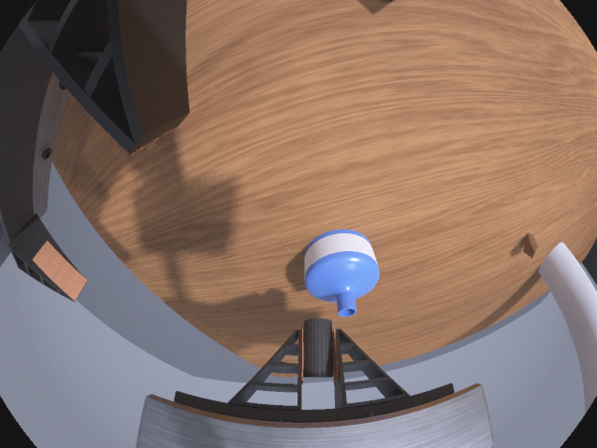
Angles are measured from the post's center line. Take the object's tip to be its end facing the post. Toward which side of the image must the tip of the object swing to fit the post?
Left
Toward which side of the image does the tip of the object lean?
Right
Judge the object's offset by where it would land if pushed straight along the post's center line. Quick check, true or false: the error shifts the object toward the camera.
False
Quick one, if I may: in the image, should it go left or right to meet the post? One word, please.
right
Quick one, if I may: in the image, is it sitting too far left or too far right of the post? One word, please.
left
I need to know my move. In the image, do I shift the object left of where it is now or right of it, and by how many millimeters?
Right of it, 16.8 mm
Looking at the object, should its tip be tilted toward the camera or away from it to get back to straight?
away
